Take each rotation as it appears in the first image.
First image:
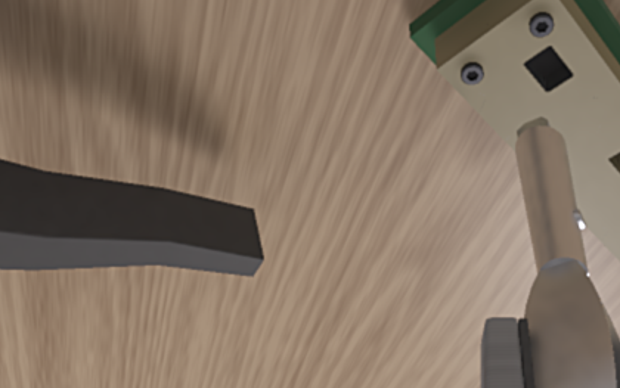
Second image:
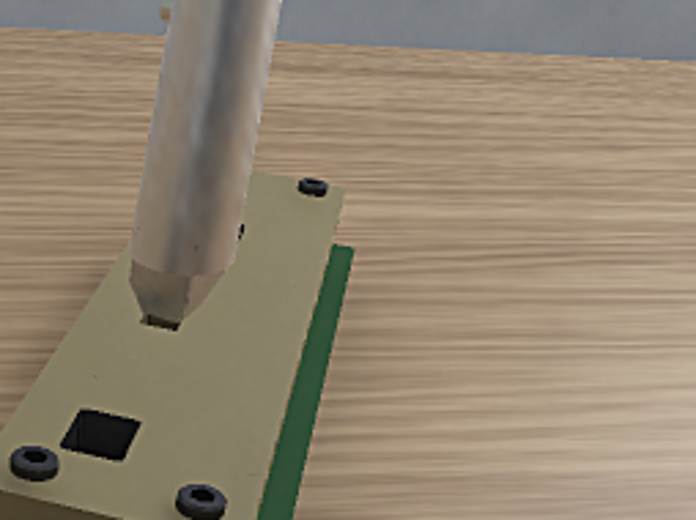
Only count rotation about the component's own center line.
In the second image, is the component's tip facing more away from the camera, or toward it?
Away
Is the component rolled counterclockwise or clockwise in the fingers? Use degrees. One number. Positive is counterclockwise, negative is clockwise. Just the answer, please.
28
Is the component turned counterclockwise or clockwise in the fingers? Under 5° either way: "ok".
Counterclockwise
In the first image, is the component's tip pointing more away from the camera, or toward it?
Away
